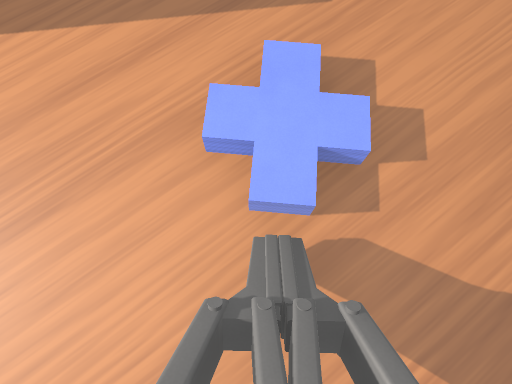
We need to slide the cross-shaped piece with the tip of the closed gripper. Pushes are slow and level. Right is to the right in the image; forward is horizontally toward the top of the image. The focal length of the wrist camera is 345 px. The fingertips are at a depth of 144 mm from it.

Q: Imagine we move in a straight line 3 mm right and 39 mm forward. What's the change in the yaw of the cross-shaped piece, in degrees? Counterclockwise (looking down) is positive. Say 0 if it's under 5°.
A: 0
